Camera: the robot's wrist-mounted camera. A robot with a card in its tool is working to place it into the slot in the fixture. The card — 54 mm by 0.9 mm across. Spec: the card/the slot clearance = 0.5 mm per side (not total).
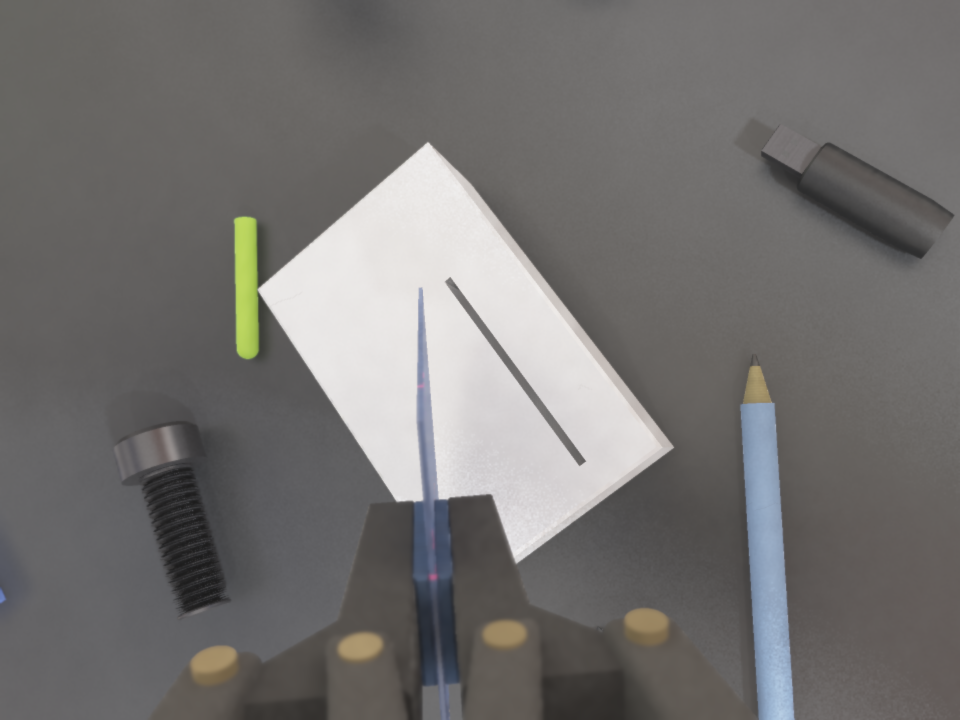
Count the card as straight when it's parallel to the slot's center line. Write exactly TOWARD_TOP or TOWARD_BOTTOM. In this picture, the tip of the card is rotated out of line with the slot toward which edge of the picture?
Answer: TOWARD_TOP
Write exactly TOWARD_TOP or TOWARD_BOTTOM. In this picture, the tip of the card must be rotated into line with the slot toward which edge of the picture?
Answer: TOWARD_BOTTOM
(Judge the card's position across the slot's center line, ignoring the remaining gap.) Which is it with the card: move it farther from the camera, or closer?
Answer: Move it closer to the camera, 13.6 mm.
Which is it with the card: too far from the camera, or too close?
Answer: Too far from the camera, 13.6 mm.
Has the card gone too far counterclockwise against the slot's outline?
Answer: No
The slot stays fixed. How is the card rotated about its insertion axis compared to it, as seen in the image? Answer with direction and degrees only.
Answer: clockwise 36 degrees
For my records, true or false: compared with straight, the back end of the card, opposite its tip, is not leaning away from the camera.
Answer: True
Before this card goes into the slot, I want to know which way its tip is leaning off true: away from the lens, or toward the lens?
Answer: Away from the lens
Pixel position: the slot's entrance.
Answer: (512, 368)
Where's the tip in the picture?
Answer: (429, 405)
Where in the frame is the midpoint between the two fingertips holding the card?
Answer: (434, 547)
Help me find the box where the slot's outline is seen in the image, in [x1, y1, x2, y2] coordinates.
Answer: [445, 277, 585, 465]
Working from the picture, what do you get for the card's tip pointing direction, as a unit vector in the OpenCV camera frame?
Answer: [-0.07, -0.27, 0.96]
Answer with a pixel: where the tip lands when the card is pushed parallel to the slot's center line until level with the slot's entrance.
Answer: (447, 407)
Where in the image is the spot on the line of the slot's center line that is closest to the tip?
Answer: (498, 363)
